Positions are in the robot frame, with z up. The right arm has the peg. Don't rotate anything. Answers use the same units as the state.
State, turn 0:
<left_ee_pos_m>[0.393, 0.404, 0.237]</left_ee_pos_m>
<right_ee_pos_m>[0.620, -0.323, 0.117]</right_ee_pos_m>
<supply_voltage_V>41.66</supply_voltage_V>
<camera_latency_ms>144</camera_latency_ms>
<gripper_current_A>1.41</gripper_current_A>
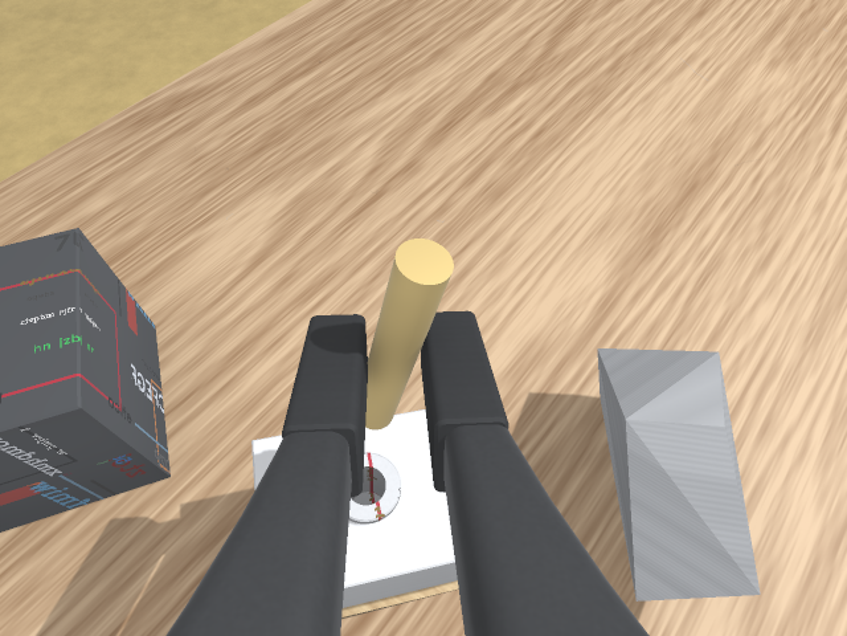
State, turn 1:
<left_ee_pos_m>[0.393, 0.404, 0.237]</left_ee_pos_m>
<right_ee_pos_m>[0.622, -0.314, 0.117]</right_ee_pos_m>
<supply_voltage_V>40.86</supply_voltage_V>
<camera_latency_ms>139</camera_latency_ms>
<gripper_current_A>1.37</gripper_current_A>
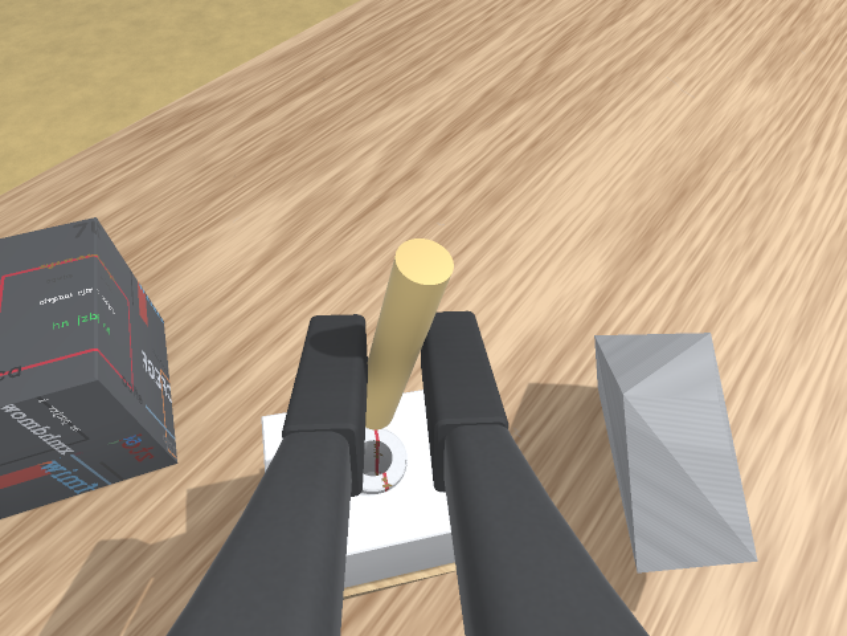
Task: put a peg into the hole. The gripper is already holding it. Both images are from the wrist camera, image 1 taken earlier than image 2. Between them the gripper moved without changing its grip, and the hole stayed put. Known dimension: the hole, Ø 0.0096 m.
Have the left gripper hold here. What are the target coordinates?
[0.393, 0.404, 0.237]

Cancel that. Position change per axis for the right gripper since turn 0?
[0.002, 0.009, 0.000]
